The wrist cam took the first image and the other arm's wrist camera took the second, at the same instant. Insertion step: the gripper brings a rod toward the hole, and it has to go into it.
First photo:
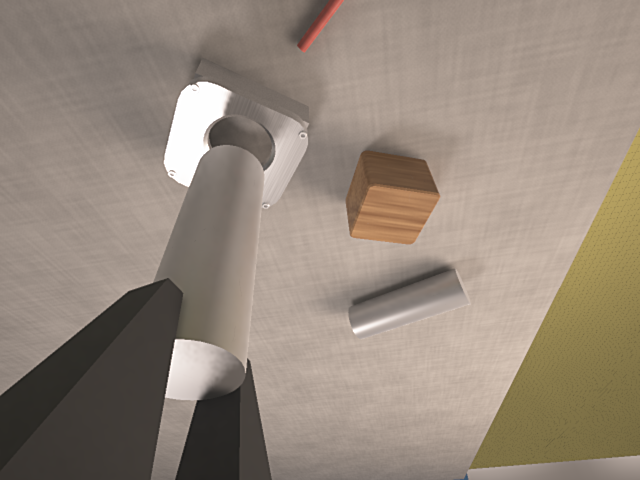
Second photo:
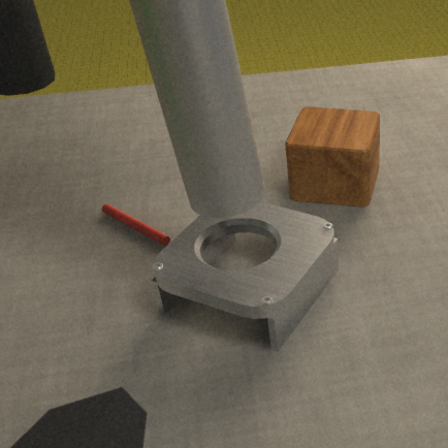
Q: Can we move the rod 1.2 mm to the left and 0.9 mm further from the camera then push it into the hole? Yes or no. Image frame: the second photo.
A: No. That move goes the wrong way. Tilt the rod's back end 5 degrees to the right and 2 degrees nearer to the camera, pivoting on its tip. Shift the rod 1.2 mm to the right and 0.9 mm further from the camera. Then slide it straight in.
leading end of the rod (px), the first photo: [230, 175]
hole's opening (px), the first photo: [239, 148]
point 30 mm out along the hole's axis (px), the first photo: [232, 184]
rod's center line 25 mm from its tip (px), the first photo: [223, 207]
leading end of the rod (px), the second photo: [228, 196]
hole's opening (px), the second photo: [237, 242]
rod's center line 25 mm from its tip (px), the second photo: [213, 140]
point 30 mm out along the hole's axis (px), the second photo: [229, 183]
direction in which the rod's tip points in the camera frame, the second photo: [0.09, 0.78, 0.62]
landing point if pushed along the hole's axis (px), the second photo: [235, 244]
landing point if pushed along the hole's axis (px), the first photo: [237, 146]
